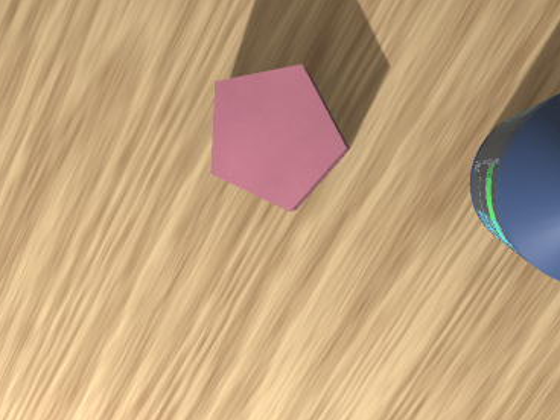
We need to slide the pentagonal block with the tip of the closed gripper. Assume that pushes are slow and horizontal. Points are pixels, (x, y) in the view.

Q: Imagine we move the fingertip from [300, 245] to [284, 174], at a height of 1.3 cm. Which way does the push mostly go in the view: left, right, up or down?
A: up

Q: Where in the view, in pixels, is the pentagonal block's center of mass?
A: [277, 138]

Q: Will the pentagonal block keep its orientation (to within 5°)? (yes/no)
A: yes
